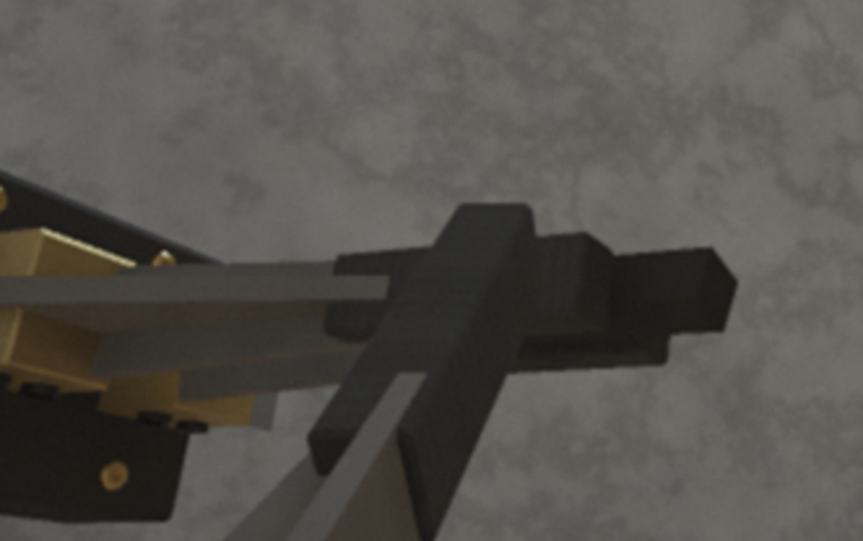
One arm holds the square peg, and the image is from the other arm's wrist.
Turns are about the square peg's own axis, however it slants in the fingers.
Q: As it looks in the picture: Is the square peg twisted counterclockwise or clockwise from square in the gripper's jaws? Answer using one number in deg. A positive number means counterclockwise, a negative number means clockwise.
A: -17.5
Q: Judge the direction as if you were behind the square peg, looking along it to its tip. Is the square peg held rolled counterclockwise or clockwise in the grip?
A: Counterclockwise
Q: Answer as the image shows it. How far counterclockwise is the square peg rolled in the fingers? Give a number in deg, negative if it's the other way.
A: -17.5
